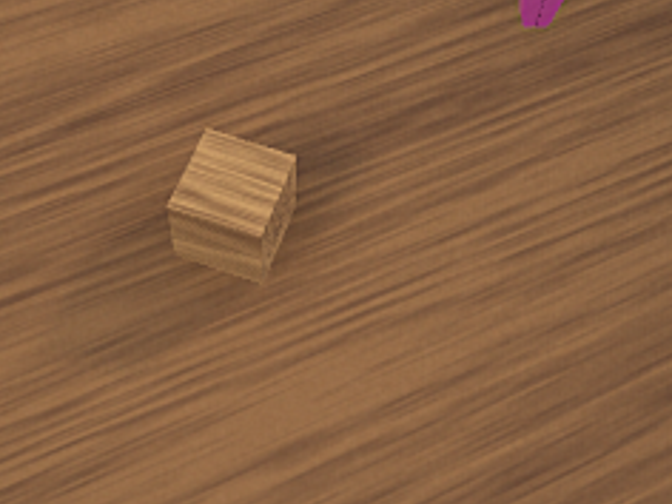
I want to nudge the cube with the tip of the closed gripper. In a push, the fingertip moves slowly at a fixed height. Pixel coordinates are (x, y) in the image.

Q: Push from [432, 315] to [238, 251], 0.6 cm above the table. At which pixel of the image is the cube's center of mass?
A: [234, 206]

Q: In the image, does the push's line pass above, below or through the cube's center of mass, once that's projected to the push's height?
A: Below it

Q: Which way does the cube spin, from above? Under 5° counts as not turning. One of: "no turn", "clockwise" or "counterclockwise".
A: clockwise
